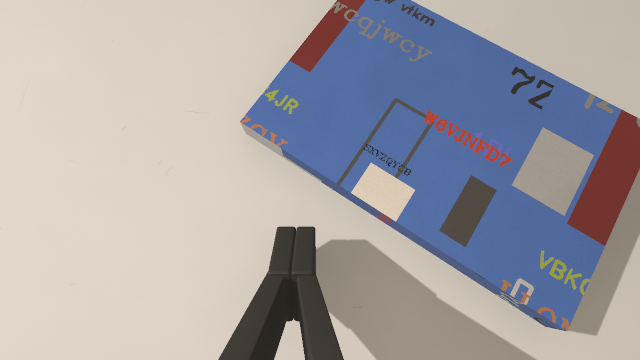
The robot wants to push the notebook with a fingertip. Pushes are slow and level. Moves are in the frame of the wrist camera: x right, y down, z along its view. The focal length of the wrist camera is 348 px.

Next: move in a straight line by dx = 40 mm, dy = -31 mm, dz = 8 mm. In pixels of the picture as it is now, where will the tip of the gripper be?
(396, 170)

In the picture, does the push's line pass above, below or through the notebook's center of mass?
Through it

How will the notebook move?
It slides along with almost no turn.
